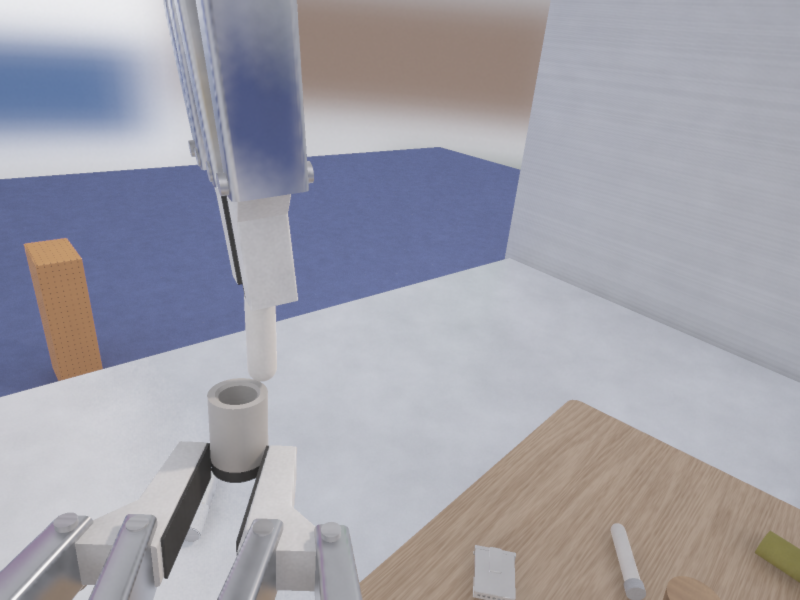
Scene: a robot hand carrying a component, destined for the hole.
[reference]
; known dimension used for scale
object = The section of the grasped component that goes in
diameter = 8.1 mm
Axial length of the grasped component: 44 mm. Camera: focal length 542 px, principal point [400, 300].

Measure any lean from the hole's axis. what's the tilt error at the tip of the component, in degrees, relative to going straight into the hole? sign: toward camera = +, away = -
+6°
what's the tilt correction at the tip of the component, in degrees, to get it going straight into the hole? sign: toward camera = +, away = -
-6°
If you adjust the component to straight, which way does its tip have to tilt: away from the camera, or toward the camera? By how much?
Away from the camera, 6 degrees
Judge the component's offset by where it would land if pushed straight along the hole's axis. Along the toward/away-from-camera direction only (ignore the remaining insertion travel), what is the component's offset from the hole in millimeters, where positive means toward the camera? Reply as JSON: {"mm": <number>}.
{"mm": -3.4}
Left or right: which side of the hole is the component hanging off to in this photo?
right
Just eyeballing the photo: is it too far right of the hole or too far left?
It's too far right.
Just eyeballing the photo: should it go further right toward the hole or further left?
It should go further left.
